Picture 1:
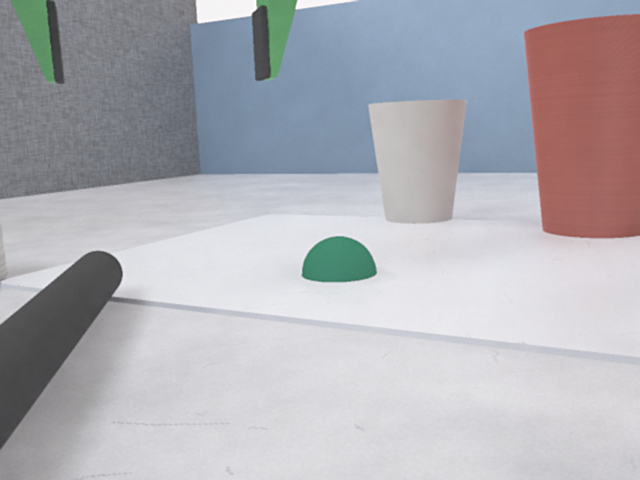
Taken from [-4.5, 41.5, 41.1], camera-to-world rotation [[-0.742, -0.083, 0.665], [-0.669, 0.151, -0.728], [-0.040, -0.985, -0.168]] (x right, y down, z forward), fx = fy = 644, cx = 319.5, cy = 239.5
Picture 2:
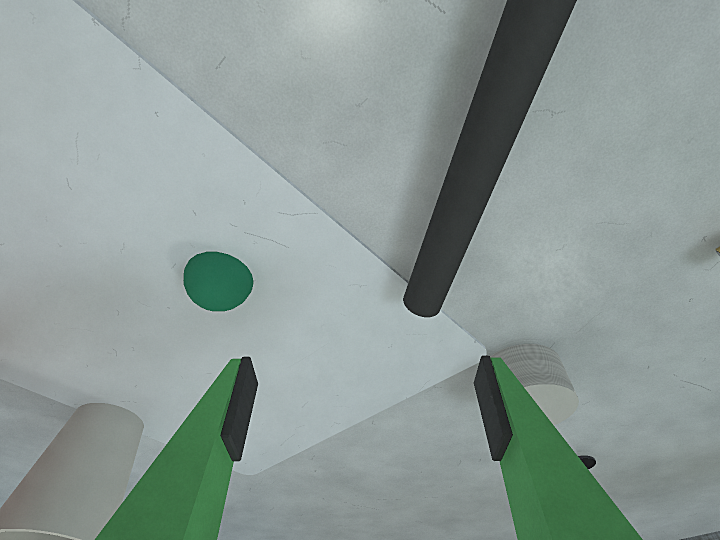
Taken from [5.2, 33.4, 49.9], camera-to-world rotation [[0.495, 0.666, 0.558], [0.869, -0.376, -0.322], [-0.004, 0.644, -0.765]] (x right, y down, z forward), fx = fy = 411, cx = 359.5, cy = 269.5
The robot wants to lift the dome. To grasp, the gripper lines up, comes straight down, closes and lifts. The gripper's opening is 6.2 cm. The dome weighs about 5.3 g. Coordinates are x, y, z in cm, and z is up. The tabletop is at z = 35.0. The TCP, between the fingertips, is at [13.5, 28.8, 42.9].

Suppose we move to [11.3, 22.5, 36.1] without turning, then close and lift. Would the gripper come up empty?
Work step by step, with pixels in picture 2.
Open fingertips: [136, 254] and [281, 253]
Their height above the table: 1.1 cm
Way in: clear.
Between the pads: nothing. They close 0.6 cm to the side of it.
Answer: Yes.

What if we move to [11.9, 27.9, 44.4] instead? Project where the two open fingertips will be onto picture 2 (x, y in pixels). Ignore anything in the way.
[168, 399] and [429, 398]

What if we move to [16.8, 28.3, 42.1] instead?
[308, 406] and [490, 406]

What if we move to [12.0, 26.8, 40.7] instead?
[186, 305] and [383, 304]

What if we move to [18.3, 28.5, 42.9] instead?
[334, 446] and [513, 445]
